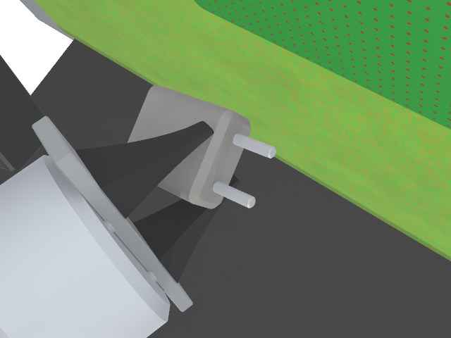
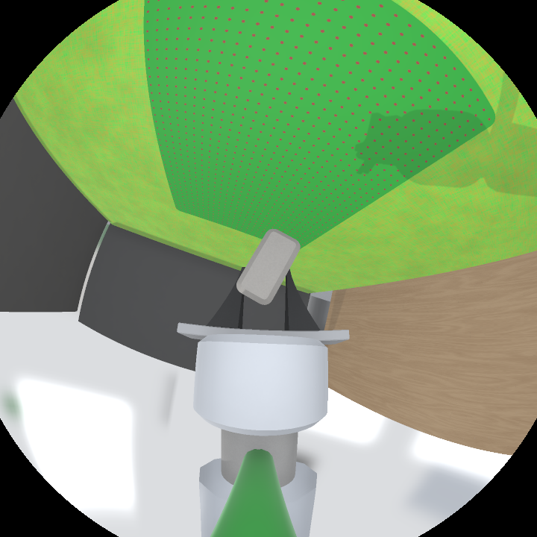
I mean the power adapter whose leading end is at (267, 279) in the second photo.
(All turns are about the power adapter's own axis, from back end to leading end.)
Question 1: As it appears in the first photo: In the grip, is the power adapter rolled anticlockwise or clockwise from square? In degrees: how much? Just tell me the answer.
26.9 degrees anticlockwise
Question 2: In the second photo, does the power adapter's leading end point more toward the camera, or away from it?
away
